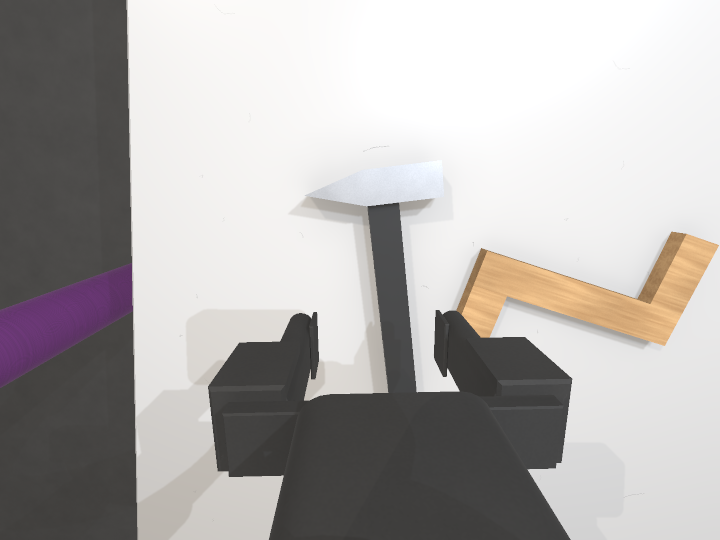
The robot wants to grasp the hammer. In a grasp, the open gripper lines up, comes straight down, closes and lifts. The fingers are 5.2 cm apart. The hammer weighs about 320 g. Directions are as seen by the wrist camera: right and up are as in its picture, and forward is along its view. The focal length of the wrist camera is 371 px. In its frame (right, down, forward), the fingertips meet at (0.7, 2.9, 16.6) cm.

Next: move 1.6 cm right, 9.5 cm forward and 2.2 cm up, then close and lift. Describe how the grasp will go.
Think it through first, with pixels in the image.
Open fingertips: (355, 280) and (429, 278)
Their height above the table: 1.4 cm
Way in: clear.
The fingers overlap it by 0.3 cm from their tips.
Width at the pads: 2.2 cm
Once gripped, the pads press on it head-on.
Weight: about 320 g
Center of mass: (386, 198), 5.6 cm horizontally from the middle of where it's gripped
The pads can hold that.
Answer: It's held firmly, and lifts cleanly.

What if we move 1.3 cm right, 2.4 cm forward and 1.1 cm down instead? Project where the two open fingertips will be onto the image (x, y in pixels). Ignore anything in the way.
(348, 348) and (450, 346)

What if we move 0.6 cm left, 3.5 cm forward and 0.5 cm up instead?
(314, 315) and (410, 313)

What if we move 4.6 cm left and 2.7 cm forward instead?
(235, 327) and (336, 325)

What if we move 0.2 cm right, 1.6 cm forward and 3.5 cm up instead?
(325, 258) and (431, 256)

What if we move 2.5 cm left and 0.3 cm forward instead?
(263, 334) and (378, 332)

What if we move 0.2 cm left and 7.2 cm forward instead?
(328, 316) and (409, 314)

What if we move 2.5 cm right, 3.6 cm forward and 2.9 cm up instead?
(372, 271) and (467, 269)

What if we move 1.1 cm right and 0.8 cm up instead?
(341, 318) and (458, 315)
